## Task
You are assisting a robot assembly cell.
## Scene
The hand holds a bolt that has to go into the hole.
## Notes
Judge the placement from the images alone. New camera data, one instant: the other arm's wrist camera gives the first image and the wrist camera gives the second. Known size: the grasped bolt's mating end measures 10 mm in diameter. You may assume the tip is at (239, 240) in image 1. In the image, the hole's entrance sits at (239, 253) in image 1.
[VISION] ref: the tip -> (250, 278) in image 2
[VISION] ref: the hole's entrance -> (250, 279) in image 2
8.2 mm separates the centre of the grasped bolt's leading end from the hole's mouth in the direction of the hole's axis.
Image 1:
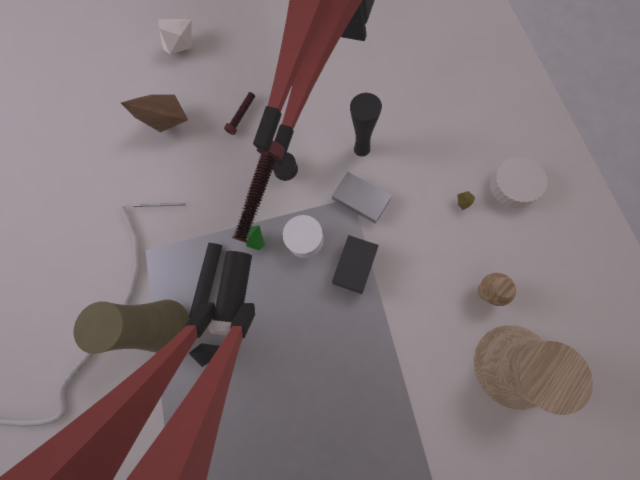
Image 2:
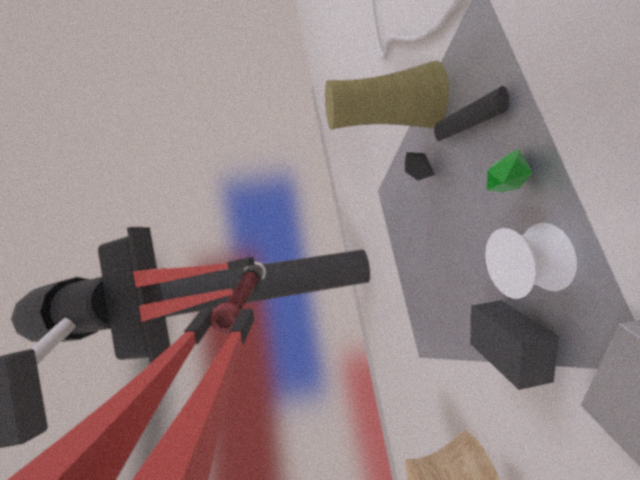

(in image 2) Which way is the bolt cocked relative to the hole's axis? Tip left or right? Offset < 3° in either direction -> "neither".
Right

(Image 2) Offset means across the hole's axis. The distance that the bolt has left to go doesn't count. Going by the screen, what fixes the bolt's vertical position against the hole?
Bring it lower

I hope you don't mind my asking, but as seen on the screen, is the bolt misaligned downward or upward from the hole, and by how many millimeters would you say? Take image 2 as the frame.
Upward, 1.6 mm

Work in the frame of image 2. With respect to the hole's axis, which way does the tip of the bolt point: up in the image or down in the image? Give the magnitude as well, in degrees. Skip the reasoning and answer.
Up, 15°

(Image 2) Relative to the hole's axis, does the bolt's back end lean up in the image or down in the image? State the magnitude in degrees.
Down, 15°
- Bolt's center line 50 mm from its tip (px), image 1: (267, 159)
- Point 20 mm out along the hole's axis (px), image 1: (244, 220)
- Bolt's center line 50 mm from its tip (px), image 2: (229, 312)
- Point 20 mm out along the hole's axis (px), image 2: (248, 283)
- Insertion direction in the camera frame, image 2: [-0.14, -0.03, 0.99]
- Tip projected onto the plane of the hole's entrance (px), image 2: (251, 276)
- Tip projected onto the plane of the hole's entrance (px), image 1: (237, 253)

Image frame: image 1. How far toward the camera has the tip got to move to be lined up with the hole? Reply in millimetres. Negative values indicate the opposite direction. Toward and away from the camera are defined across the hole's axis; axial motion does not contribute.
1.2

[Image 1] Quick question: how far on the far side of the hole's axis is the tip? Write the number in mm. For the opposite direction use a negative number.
1.2
